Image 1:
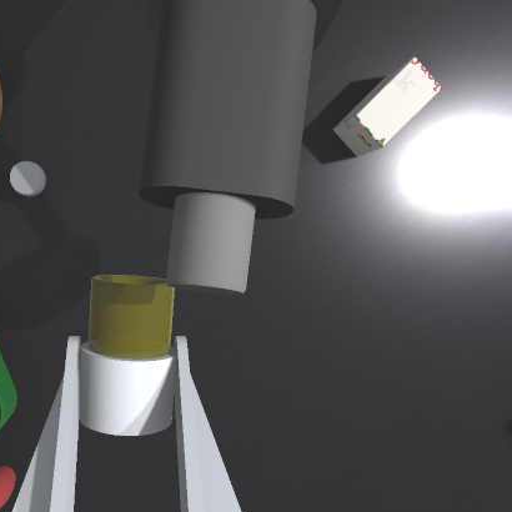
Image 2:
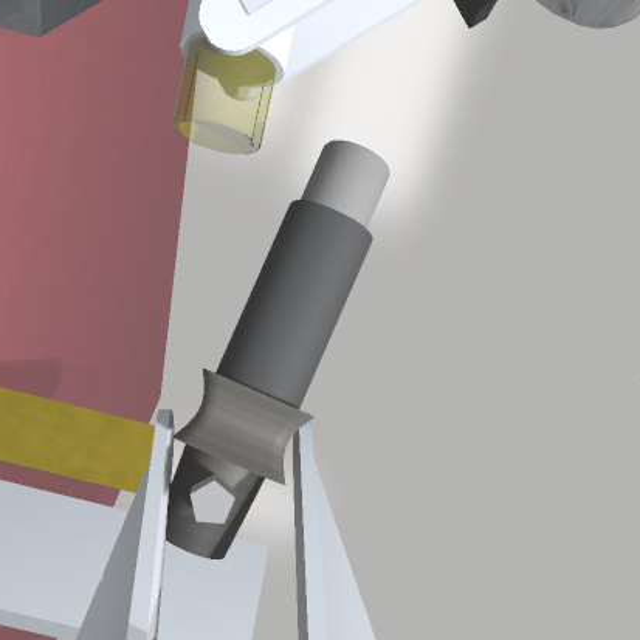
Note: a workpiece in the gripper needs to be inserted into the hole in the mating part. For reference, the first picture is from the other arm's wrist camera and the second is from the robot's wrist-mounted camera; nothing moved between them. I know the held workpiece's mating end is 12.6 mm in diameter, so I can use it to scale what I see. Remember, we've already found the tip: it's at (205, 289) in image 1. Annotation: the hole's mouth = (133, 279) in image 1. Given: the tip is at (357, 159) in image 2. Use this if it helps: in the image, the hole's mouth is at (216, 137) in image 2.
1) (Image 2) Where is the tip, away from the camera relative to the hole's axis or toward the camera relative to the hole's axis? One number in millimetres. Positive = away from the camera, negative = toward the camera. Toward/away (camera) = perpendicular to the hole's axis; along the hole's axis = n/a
-13

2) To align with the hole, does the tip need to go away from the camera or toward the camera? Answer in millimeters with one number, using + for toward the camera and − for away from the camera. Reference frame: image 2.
-13

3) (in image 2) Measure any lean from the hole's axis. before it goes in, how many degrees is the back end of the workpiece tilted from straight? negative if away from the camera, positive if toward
+3°
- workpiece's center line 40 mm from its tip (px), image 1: (235, 38)
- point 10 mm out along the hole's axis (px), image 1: (136, 230)
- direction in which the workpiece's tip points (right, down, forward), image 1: [-0.12, 0.99, -0.02]
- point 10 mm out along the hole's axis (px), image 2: (205, 189)
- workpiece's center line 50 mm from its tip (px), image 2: (242, 422)
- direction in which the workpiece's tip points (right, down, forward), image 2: [0.40, -0.92, 0.04]
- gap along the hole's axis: 2 mm
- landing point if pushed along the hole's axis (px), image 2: (360, 147)
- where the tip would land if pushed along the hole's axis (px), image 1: (203, 303)

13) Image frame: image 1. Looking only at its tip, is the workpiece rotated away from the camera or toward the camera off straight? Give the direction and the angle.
Toward the camera, 12°

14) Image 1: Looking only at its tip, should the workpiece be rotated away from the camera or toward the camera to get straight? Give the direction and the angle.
Away from the camera, 12°
